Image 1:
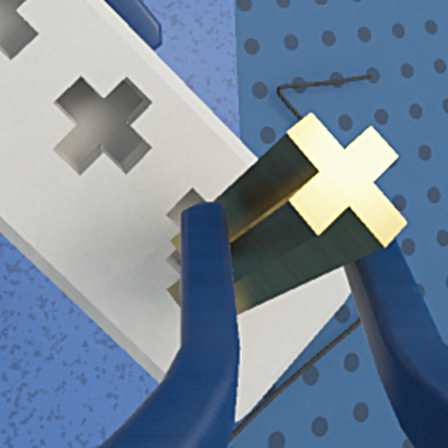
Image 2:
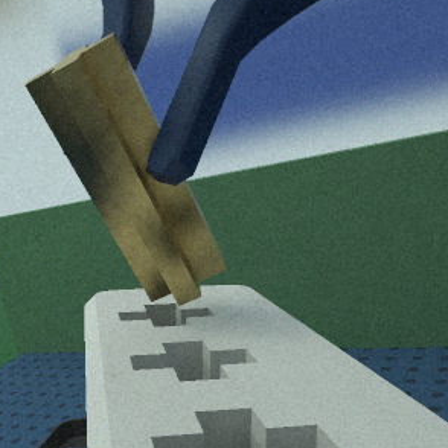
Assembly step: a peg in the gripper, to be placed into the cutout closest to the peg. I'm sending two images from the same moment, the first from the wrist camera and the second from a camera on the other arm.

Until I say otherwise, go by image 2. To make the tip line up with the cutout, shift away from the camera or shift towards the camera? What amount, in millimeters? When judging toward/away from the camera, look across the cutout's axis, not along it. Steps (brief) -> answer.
Image 2: tip at (188, 280), cutout at (165, 314)
Image 1: tip at (208, 270), cutout at (213, 235)
Let g be the gap along the axis, d the offset away from image 2's camera, and s the offset to the right in image 2
s ≈ 3.4 mm
In image 2 it looks 5.0 mm out along the axis: 0.97 g + 0.24 d = 5.0
In image 1 it looks 2.8 mm out along the axis: 0.33 g + 0.94 d - 0.11 s = 2.8
Solving: g = 4.7 mm, d = 1.7 mm
Final answer: 1.7 mm towards

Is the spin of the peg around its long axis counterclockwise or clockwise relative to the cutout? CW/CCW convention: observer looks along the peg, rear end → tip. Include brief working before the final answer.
Across its tip, its midline runs from (151, 296) to (225, 264)
Matched to the cutout, that would run from (152, 300) to (224, 260)
So it's rolled about 11° clockwise
Final answer: clockwise

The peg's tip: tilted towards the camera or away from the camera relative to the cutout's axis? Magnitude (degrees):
19° away

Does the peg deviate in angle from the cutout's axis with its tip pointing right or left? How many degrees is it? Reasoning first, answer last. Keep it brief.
Tip at (188, 280)
30 mm back along its center line: (88, 94)
If it were straight, that would be at (186, 66)
The difference has a component of 94.0 px left
At about 7.54 px/mm, that's 94.0 / 7.54 = 12.5 mm
Its rear end leans asin(12.5 / 30) = 25° that way, so its tip points right
Final answer: 25° right
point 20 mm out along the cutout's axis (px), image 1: (255, 281)
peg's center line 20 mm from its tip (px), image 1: (274, 226)
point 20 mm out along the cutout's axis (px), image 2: (163, 177)
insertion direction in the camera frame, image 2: [0.02, 0.97, 0.25]
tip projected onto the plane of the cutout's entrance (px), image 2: (188, 311)
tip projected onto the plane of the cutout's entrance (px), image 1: (201, 260)

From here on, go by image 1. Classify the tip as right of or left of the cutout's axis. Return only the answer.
left

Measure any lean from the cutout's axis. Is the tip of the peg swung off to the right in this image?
No.

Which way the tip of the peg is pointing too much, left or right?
It points too much to the left.
